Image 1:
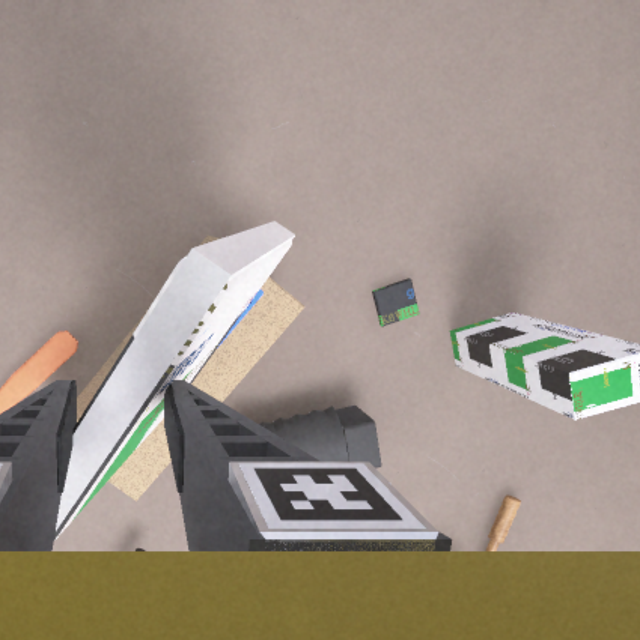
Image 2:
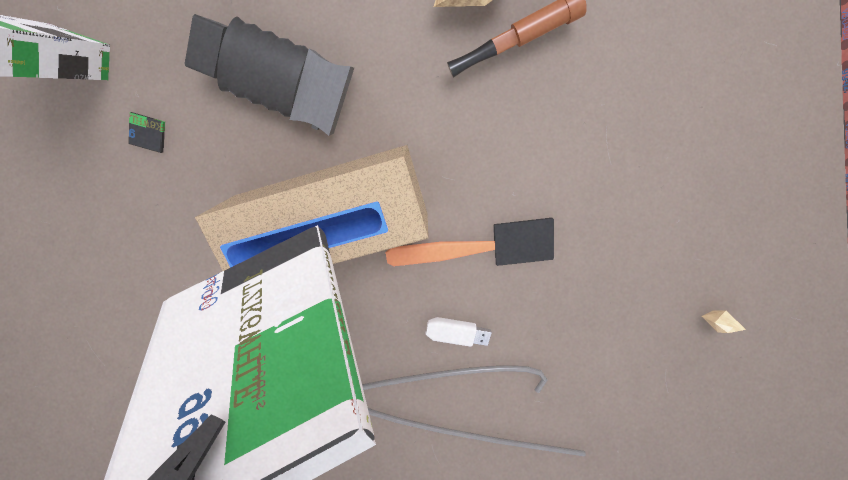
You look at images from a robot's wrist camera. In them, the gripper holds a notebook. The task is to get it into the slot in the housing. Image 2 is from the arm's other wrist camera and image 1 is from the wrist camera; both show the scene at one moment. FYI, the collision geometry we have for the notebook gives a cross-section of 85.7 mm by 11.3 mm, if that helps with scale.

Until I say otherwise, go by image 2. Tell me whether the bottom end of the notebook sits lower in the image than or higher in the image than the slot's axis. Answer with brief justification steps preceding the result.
Leading end at (248,268), slot at (303,239)
Gap along the axis ≈ 17.2 mm
Pushed straight in, it lands at (261,255)
Its miss has a component of 16.4 px toward the bottom of the picture
Scale that way ≈ 1.7 px/mm
Offset = 16.4 / 1.7 = 9.6 mm
Answer: Lower
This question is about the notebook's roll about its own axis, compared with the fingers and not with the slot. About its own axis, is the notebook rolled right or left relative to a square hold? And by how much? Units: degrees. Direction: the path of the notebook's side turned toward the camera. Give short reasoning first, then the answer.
Across its leading end, its midline runs from (171,306) to (322,231)
Square in the fingers, that would run from (211,326) to (289,204)
So it's rolled about 32° right
Answer: Right, 32°
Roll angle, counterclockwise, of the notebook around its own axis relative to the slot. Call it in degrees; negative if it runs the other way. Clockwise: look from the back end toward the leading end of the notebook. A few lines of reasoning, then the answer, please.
Across its leading end, its midline runs from (171,306) to (322,231)
Matched to the slot, that would run from (165,300) to (325,238)
So it's rolled about 6° counterclockwise
Answer: 6
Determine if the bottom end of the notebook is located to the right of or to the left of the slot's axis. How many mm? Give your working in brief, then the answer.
Leading end at (248,268), slot at (303,239)
Gap along the axis ≈ 17.2 mm
Pushed straight in, it lands at (261,255)
Its miss has a component of 44.4 px left
Scale that way ≈ 1.82 px/mm
Offset = 44.4 / 1.82 = 24.4 mm
Answer: Left, 24.4 mm
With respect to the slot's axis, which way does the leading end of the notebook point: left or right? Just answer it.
Left
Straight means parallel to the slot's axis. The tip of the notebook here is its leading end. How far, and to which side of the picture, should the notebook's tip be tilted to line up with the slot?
19° to the right
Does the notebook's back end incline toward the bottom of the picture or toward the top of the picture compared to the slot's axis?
Down
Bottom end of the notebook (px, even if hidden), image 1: (220,319)
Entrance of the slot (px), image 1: (180,362)
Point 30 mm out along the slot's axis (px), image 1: (187,380)
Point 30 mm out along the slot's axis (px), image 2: (285,261)
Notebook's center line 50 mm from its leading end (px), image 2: (243,337)
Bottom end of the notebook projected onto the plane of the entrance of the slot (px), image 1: (214,312)
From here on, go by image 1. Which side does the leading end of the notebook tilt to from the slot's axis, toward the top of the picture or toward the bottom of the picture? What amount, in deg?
Up, 2°
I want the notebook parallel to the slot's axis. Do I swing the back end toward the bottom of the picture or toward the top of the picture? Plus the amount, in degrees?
Up, 2°
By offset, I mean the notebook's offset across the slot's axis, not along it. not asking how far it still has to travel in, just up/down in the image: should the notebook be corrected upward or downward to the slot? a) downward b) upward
a
